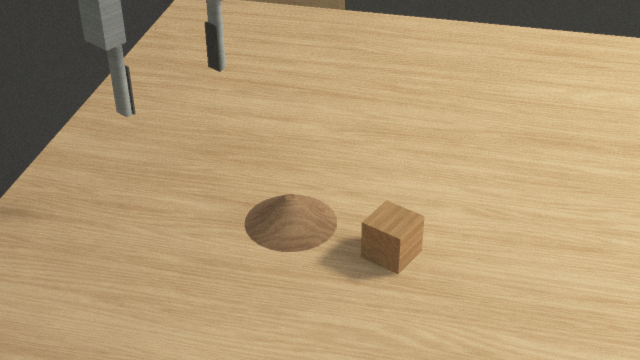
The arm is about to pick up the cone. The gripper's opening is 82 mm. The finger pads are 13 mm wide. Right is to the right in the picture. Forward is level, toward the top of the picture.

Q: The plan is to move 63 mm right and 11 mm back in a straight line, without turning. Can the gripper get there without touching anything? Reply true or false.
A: true
